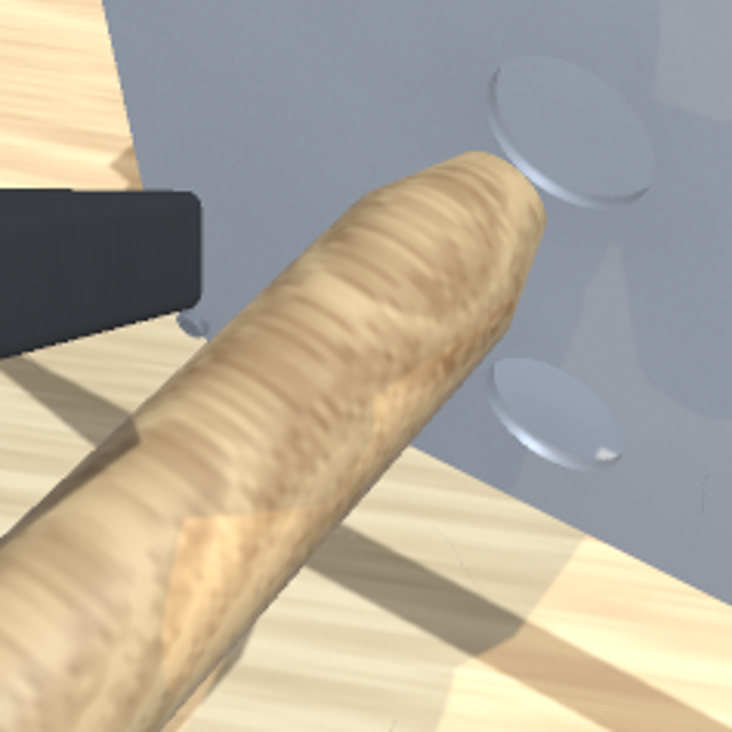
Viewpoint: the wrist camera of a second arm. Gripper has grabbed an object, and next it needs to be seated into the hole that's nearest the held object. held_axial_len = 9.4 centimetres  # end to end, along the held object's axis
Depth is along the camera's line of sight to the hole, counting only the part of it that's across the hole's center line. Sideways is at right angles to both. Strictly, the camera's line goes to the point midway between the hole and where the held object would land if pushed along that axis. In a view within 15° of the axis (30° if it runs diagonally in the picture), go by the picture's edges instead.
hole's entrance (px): (568, 134)
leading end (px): (498, 197)
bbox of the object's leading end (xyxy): [451, 151, 546, 243]
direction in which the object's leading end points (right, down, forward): [0.52, -0.55, 0.65]
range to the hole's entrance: 16.7 cm
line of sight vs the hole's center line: 51°
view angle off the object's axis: 55°
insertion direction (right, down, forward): [0.46, -0.59, 0.67]
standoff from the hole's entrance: 11.0 mm
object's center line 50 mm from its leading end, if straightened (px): (189, 577)
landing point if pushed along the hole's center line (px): (549, 134)
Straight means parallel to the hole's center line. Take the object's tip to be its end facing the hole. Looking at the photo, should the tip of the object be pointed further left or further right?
It should be pointed further left.
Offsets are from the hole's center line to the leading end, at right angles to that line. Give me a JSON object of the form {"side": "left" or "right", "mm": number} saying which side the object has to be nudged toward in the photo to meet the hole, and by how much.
{"side": "right", "mm": 1.6}
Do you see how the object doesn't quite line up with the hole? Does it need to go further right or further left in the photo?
It needs to go further right.
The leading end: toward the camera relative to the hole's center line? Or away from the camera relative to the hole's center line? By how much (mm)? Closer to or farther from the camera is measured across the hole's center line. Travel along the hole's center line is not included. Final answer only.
away, 2.0 mm
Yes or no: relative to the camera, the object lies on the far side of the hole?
Yes
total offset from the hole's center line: 2.6 mm
